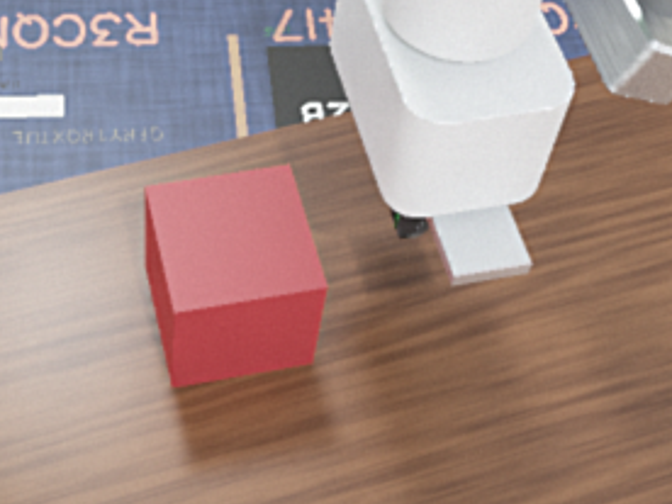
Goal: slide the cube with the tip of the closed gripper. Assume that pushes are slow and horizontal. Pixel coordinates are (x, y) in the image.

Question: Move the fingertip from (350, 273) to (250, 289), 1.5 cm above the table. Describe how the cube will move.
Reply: It slides along with almost no turn.
